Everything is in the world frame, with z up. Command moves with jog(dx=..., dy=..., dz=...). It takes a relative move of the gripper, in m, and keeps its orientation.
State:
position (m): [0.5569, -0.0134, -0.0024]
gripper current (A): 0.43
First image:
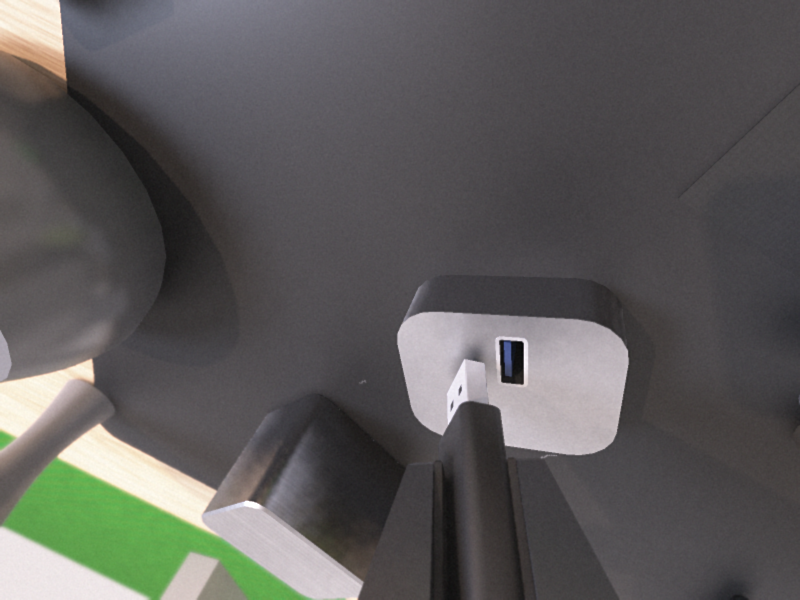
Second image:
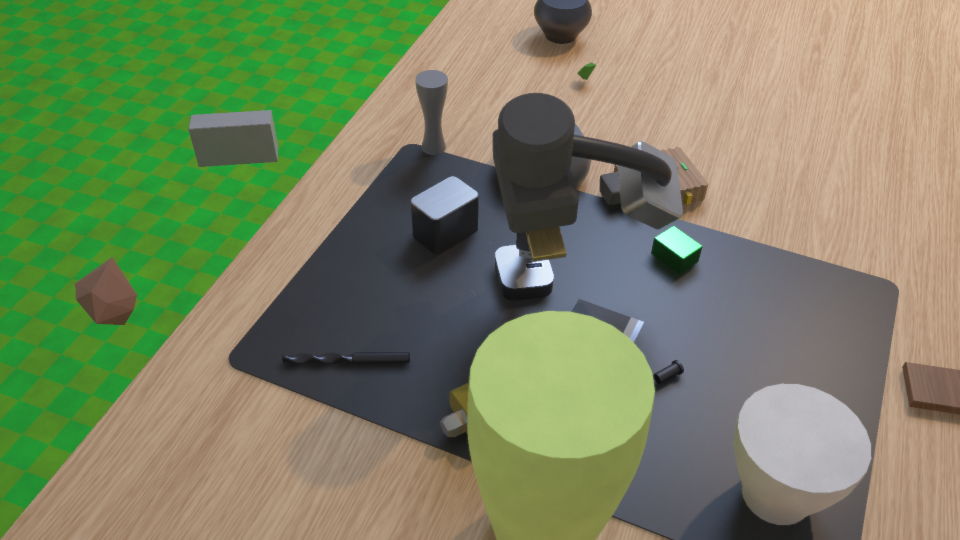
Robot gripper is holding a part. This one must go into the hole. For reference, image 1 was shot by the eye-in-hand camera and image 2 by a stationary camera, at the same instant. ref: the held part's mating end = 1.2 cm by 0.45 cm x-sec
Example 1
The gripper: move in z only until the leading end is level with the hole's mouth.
jog(dx=0.0000, dy=0.0000, dz=-0.0021)
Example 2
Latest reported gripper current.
0.43 A
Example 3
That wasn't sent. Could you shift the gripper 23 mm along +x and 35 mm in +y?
jog(dx=0.0230, dy=0.0350, dz=0.0000)
